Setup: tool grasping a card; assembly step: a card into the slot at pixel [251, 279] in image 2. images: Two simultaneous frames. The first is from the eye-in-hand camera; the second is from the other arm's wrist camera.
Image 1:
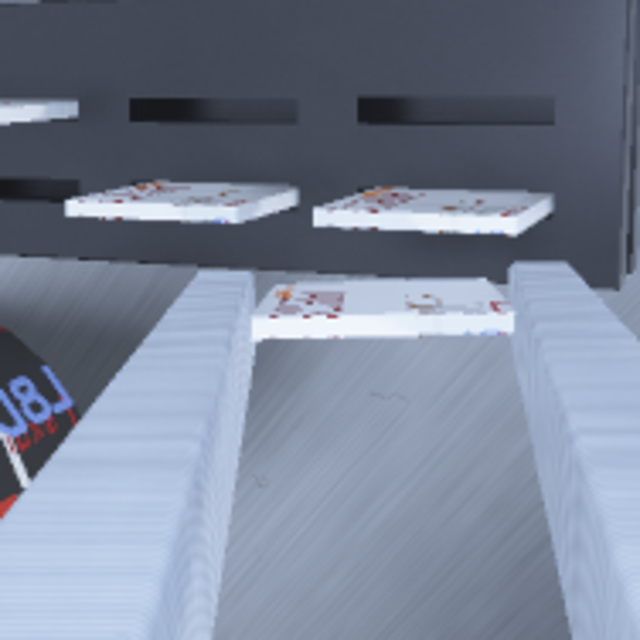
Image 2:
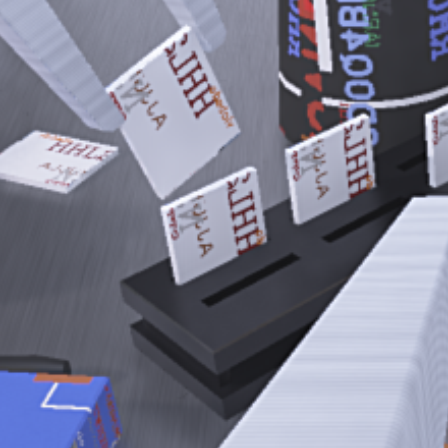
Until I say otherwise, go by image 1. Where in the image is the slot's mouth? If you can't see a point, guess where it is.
(453, 111)
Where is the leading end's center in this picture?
(380, 289)
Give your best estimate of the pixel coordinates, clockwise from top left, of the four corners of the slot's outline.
(357, 97), (555, 97), (554, 125), (357, 124)
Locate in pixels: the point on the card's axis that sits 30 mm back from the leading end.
(381, 323)
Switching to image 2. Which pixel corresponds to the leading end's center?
(200, 164)
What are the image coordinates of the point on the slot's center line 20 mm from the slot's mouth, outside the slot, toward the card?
(239, 203)
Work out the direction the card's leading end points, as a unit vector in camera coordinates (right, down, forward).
[0.20, 0.66, 0.72]
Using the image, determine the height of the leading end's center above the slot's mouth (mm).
20.6 mm
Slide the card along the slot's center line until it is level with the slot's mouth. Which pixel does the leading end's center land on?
(213, 240)
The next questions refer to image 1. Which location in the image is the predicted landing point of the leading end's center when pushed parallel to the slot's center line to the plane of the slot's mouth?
(427, 263)
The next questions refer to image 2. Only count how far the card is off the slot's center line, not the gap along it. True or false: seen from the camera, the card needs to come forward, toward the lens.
True
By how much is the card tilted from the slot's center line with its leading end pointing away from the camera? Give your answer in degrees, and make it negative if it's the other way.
+13
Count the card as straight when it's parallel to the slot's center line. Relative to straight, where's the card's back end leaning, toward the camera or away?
It's leaning toward the camera.
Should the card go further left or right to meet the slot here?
right
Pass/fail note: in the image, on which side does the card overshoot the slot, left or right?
Left
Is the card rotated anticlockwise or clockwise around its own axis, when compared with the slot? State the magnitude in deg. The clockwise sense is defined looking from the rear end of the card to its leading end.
Anticlockwise, 2°
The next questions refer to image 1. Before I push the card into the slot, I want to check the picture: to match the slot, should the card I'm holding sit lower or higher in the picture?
higher
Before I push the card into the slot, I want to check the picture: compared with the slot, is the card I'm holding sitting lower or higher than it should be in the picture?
lower
